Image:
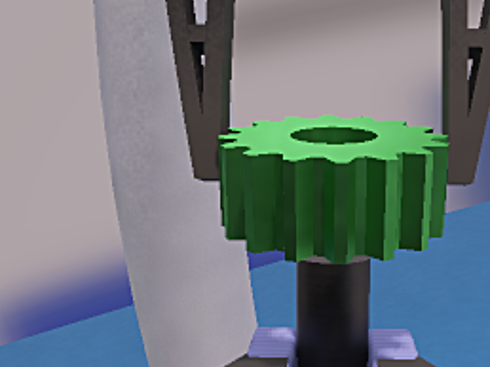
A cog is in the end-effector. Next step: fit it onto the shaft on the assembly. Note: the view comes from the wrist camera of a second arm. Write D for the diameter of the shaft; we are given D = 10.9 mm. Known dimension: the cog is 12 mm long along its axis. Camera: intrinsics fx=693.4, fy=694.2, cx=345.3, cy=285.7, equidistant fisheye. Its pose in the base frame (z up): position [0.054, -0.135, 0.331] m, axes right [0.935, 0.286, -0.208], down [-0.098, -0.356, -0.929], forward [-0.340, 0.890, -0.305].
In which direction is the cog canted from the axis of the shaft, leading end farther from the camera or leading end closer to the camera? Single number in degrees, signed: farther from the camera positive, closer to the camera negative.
10

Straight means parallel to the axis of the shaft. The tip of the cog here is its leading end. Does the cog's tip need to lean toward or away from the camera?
It needs to lean toward the camera.

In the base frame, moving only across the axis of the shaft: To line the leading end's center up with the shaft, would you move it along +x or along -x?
-x

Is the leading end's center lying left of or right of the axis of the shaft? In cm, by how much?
left, 0.01 cm

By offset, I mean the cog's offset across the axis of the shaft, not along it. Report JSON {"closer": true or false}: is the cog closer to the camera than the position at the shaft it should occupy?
{"closer": true}

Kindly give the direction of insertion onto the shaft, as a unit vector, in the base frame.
[-0.19, -0.13, -0.97]

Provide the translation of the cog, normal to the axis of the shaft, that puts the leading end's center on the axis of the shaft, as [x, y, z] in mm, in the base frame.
[-2.7, 8.4, -0.6]

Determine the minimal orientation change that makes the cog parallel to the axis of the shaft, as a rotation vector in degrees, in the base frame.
[-9, -3, 2]

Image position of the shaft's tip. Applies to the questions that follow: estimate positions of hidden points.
x=333, y=255

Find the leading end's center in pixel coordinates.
x=333, y=222

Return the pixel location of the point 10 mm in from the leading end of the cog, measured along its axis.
x=333, y=149

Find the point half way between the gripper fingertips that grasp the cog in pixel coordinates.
x=333, y=180

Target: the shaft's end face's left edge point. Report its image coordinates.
x=296, y=255

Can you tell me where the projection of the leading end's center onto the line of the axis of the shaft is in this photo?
x=334, y=213
